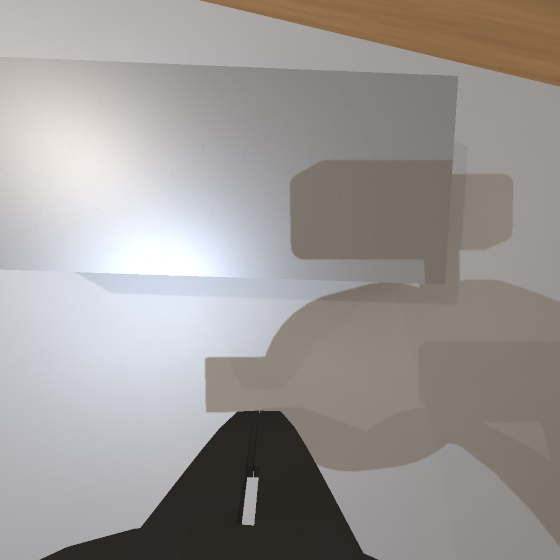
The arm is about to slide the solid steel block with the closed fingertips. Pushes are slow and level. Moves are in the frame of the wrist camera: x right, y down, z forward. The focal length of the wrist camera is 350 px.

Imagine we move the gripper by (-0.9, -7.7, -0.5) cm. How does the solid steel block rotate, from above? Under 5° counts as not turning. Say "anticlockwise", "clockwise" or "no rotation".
no rotation

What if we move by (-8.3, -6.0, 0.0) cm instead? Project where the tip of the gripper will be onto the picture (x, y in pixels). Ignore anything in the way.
(46, 259)

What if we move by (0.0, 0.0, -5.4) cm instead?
(245, 505)

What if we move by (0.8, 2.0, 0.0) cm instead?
(278, 466)

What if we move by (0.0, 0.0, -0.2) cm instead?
(259, 416)

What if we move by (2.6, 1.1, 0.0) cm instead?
(326, 444)
